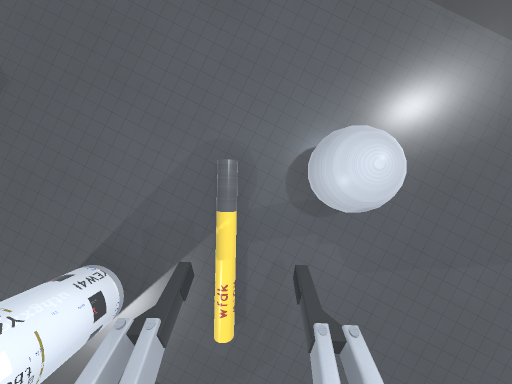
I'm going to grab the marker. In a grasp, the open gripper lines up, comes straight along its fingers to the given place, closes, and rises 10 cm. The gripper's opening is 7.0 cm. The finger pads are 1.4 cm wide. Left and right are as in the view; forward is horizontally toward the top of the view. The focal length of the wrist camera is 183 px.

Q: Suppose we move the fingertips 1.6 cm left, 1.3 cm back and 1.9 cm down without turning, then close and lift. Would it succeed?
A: Yes

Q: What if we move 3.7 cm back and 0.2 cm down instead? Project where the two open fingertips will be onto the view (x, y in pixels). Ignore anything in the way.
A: (194, 319) and (293, 322)

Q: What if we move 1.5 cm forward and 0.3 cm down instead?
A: (194, 246) and (293, 249)
